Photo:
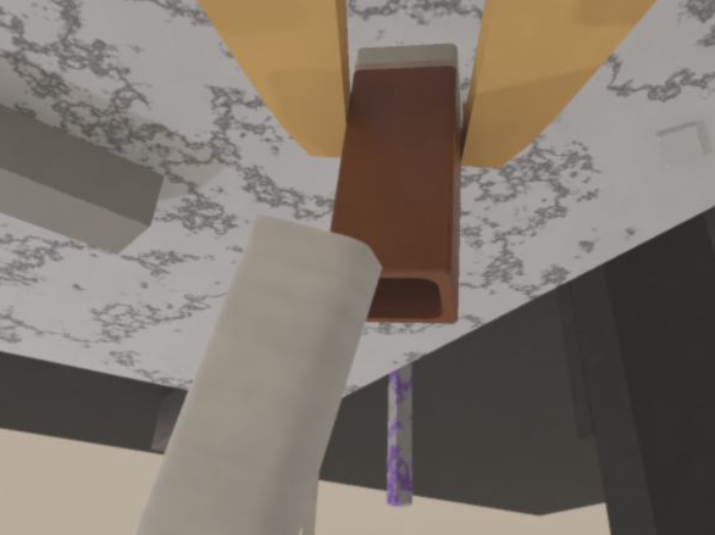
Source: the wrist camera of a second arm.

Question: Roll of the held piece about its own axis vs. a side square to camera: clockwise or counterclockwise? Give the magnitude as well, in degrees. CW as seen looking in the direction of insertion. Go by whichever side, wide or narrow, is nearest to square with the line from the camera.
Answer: counterclockwise, 18°
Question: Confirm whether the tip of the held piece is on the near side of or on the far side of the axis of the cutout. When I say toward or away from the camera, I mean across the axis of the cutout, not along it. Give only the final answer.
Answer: near side
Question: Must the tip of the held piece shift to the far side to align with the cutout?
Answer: yes
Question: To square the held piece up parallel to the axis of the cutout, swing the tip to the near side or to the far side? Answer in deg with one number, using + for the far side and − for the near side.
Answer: 16
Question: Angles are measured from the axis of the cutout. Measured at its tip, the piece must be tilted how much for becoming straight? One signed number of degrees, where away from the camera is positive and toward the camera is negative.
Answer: +16°
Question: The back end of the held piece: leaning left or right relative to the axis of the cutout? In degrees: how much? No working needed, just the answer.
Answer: left, 11°
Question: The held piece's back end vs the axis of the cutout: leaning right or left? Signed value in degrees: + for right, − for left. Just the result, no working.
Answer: -11
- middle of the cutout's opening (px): (393, 299)
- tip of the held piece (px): (321, 243)
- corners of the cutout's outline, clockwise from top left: (338, 277), (437, 278), (444, 319), (356, 317)
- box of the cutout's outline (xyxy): [338, 277, 444, 319]
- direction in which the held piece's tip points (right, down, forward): [0.29, -0.90, 0.32]
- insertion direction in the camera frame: [0.08, -0.81, 0.58]
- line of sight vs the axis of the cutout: 65°
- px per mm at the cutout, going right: 5.6
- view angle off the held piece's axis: 79°
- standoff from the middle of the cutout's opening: 4.5 mm
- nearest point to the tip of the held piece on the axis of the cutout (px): (391, 323)
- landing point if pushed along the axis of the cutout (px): (325, 216)
